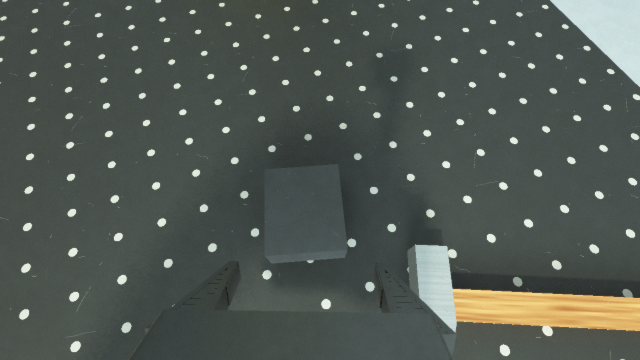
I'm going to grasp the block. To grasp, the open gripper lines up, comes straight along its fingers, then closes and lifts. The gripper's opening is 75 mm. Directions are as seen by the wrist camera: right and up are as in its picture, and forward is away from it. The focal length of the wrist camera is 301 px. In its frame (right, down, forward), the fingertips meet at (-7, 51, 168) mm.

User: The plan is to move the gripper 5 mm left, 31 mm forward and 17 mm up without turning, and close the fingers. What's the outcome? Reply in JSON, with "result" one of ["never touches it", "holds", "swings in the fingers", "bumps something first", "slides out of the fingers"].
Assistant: {"result": "slides out of the fingers"}

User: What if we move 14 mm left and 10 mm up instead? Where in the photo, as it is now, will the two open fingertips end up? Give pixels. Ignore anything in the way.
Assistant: (215, 251) and (349, 253)

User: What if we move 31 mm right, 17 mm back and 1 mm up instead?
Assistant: (291, 277) and (441, 279)

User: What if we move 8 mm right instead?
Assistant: (254, 270) and (388, 272)

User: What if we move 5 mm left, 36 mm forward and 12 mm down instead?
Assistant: (247, 271) and (358, 273)

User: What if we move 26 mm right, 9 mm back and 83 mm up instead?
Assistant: (285, 118) and (428, 118)

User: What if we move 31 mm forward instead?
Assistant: (252, 256) and (365, 257)

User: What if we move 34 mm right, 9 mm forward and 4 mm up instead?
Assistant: (301, 259) and (429, 260)
